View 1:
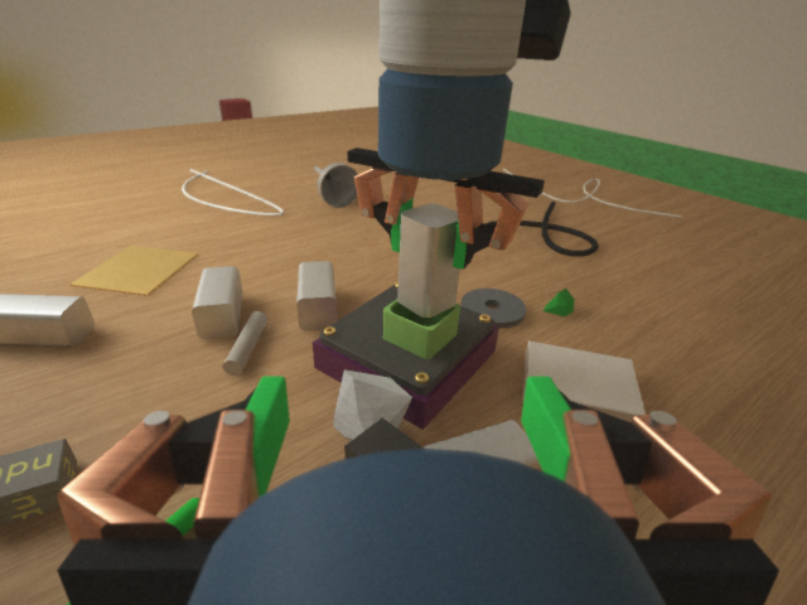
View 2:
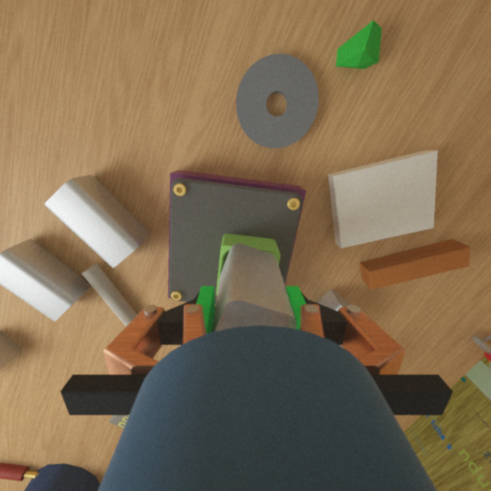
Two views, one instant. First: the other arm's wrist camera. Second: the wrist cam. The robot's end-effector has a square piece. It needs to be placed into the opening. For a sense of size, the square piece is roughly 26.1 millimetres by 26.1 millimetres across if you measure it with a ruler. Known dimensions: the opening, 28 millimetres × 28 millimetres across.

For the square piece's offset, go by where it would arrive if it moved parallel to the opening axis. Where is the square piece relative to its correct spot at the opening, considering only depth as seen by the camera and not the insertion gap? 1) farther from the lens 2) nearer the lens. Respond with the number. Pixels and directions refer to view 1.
1
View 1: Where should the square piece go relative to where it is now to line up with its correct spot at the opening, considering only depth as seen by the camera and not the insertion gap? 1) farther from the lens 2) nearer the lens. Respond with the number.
2
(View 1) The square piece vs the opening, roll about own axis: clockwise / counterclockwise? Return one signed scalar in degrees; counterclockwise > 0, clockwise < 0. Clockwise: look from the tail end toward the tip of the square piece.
-12
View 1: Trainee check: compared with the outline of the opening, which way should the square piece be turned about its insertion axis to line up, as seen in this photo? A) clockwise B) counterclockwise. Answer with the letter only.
B
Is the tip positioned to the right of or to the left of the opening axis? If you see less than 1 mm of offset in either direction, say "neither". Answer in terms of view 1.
right
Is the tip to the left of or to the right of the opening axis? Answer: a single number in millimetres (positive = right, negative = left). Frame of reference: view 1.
2.0
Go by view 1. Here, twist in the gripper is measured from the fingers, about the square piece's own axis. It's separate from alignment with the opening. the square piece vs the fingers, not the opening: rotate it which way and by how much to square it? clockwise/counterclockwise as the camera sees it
counterclockwise, 20°
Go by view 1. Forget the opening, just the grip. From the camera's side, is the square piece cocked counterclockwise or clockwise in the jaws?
clockwise
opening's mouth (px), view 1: (422, 307)
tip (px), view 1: (426, 301)
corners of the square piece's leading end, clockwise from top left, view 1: (394, 299), (426, 285), (459, 303), (426, 319)
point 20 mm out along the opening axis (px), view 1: (424, 276)
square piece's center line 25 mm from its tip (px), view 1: (429, 262)
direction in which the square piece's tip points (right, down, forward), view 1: [-0.02, 0.84, 0.54]
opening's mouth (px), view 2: (247, 275)
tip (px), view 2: (247, 269)
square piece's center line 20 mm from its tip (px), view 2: (249, 288)
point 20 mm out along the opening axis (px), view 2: (248, 295)
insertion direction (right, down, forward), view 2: [0.00, -0.38, 0.93]
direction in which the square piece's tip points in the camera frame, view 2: [0.00, -0.38, 0.93]
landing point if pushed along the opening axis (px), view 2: (247, 268)
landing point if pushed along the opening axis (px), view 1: (426, 304)
